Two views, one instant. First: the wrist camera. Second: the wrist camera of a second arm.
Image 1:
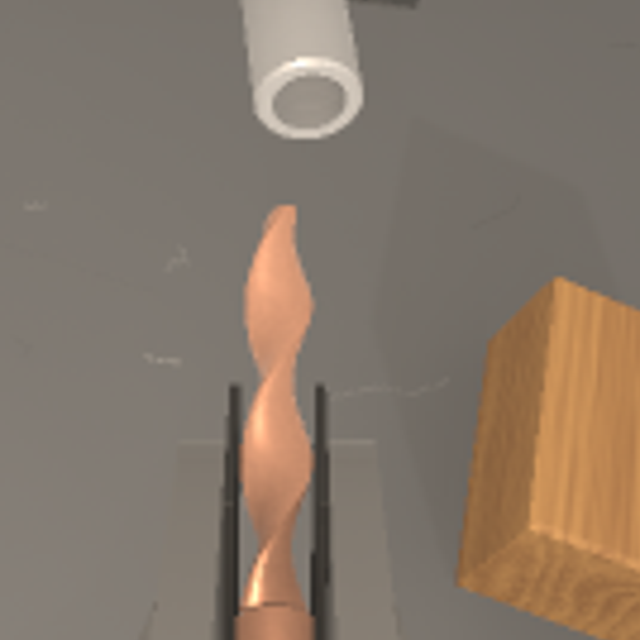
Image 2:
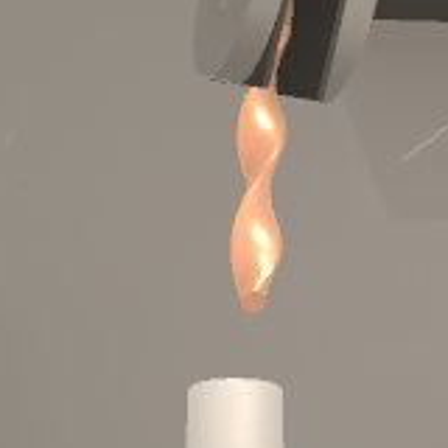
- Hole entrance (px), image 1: (309, 102)
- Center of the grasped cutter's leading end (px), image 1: (280, 222)
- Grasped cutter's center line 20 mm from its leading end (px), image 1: (277, 421)
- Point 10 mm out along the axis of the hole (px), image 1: (322, 178)
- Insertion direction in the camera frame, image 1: [-0.12, -0.68, 0.72]
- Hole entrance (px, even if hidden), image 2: (235, 387)
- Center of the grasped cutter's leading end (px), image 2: (253, 302)
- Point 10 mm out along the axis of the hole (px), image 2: (235, 296)
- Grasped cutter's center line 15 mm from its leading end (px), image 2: (259, 184)
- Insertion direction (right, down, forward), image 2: [0.00, 0.96, -0.28]
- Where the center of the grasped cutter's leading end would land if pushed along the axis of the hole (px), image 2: (253, 396)
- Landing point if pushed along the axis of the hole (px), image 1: (269, 139)
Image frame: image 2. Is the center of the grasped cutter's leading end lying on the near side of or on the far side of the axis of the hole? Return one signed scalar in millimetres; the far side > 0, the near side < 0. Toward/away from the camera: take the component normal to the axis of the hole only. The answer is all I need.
5.5
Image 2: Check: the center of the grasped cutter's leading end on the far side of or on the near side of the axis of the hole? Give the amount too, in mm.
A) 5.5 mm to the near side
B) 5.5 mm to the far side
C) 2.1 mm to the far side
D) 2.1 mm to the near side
B
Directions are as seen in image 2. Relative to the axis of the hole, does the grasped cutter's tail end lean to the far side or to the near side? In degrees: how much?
10.2° to the far side
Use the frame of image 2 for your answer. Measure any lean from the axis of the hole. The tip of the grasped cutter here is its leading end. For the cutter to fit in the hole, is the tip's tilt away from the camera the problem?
No
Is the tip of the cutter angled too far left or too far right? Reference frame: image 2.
Too far left
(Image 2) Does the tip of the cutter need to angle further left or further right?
Further right
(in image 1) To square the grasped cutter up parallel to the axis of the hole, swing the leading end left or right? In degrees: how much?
7.1° left
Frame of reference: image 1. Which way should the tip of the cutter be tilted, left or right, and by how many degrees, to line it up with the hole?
Left, 7.1 degrees
